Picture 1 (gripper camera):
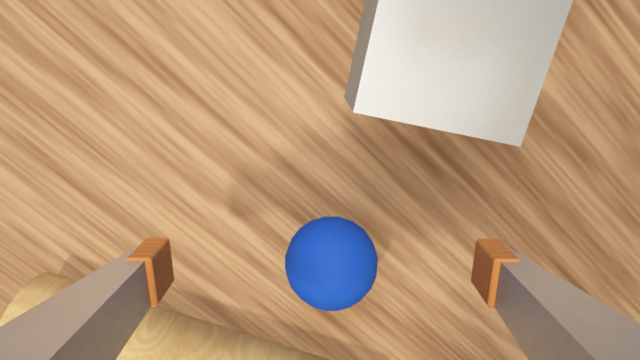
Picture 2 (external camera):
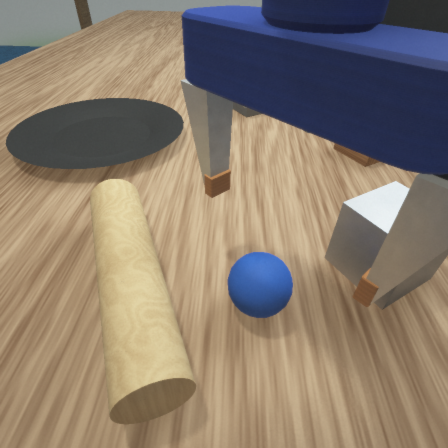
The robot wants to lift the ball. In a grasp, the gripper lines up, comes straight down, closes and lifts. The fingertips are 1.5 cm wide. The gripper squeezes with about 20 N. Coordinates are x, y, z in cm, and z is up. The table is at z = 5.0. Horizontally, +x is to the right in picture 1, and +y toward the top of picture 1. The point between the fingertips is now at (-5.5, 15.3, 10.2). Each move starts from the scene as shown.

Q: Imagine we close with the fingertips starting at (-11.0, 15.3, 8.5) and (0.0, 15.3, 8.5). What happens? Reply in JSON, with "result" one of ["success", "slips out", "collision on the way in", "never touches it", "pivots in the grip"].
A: {"result": "slips out"}

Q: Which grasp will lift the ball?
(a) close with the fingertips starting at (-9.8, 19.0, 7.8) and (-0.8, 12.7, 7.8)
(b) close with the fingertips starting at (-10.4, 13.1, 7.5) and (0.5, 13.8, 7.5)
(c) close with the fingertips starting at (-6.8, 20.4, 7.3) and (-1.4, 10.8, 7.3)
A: (b)

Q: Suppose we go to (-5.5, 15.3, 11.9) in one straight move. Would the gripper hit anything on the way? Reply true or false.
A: false

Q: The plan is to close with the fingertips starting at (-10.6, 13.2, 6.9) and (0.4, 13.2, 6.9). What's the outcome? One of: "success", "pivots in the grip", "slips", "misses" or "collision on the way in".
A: success

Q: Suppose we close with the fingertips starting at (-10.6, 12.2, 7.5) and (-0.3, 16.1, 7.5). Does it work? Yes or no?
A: Yes

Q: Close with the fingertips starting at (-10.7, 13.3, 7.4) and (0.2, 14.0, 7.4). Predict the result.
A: It's held firmly, and lifts cleanly.
